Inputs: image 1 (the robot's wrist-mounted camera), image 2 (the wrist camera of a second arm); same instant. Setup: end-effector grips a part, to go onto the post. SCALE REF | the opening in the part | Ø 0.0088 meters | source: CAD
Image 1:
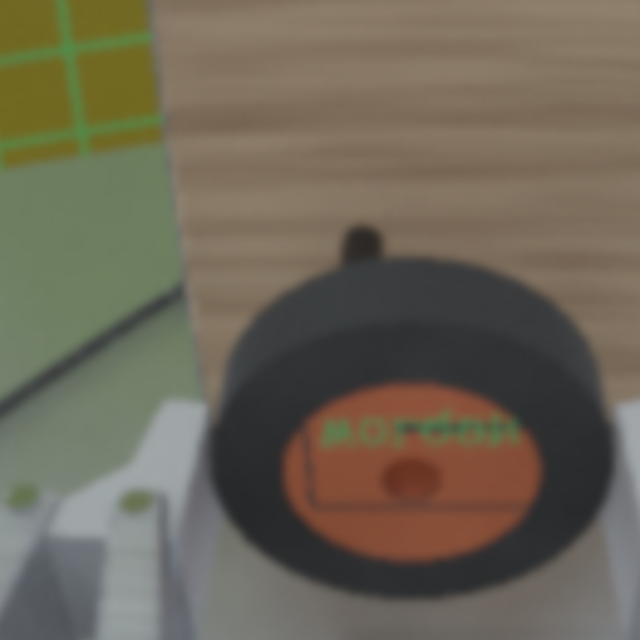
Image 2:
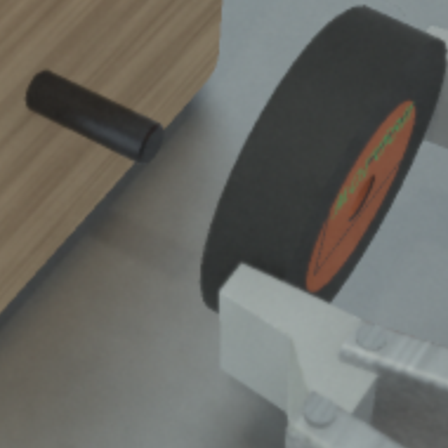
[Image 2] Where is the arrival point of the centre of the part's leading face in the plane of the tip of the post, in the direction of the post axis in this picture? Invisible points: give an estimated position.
x=181, y=111

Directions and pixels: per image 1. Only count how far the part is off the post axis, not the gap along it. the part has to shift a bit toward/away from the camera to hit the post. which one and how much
away, 0.9 mm

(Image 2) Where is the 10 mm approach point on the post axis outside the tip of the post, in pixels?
x=202, y=168

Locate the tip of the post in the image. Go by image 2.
x=153, y=145

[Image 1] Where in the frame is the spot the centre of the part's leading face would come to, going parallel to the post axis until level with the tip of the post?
x=411, y=322

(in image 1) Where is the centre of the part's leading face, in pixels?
x=411, y=408

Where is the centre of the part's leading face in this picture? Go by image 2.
x=286, y=161

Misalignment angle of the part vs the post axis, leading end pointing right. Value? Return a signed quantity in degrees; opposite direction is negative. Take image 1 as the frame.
0

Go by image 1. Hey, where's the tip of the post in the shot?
x=357, y=324

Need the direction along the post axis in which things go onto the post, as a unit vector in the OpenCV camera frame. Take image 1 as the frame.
[0.01, -0.58, 0.81]

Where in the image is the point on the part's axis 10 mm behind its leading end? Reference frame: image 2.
x=338, y=186

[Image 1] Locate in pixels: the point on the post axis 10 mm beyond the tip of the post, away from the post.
x=354, y=363

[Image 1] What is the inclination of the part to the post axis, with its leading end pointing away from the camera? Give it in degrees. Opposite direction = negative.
-2

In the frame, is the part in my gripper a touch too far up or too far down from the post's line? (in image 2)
up

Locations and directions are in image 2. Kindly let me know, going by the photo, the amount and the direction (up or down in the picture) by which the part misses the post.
Up, 7.3 mm
